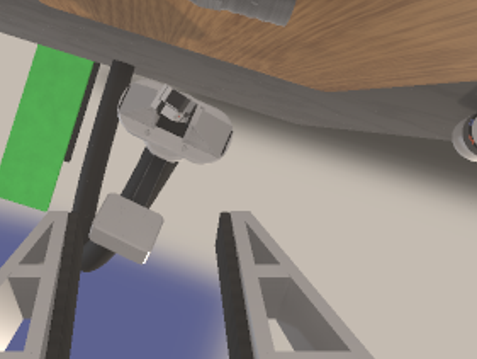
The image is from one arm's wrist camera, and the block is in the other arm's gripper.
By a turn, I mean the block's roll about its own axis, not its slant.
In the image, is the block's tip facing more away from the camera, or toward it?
Toward

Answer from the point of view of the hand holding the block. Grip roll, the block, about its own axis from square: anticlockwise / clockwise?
Anticlockwise
